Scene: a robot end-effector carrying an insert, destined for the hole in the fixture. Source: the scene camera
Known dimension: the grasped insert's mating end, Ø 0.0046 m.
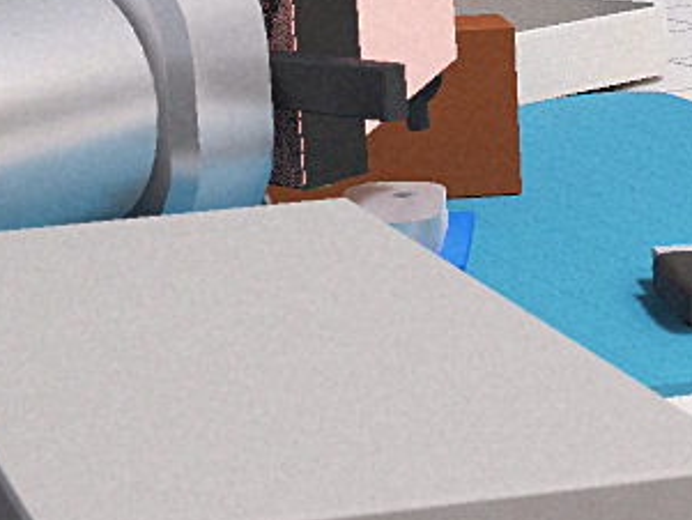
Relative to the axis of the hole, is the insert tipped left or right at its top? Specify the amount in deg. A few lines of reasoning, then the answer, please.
Leading end at (418, 127)
10 mm back along its center line: (412, 78)
If it were straight, that would be at (416, 76)
The difference has a component of 4.2 px left
At about 5.17 px/mm, that's 4.2 / 5.17 = 0.8 mm
Its top leans asin(0.8 / 10) = 5° that way, so its leading end points right
So: 5° left
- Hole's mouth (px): (403, 194)
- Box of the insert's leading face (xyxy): [406, 123, 430, 131]
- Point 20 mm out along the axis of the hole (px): (398, 93)
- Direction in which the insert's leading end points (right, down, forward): [0.15, 0.97, 0.21]
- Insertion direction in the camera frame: [0.06, 0.99, 0.10]
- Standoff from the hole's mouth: 12.5 mm
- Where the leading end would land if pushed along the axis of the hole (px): (421, 190)
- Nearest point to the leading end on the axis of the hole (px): (400, 131)
